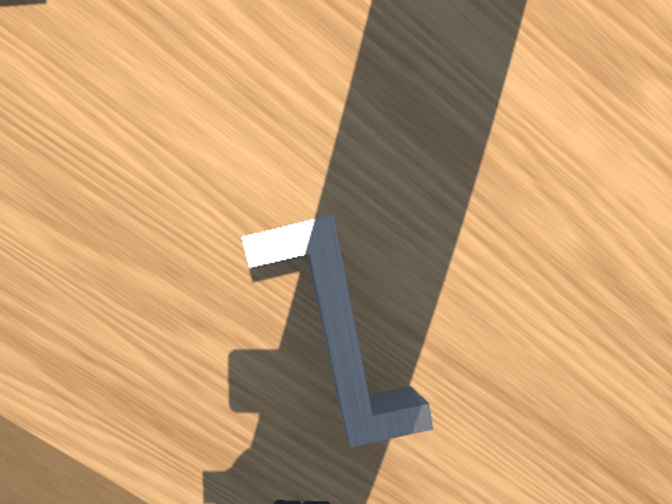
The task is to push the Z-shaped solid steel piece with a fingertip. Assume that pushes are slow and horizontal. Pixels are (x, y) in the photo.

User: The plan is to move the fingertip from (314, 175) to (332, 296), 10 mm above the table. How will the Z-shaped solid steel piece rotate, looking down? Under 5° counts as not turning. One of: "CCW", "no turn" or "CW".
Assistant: no turn
